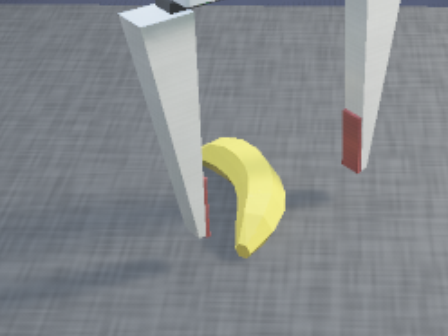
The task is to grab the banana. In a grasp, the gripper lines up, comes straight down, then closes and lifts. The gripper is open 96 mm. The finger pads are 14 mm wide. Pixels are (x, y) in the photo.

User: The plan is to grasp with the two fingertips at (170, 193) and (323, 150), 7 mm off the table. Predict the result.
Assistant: It's held firmly, and lifts cleanly.
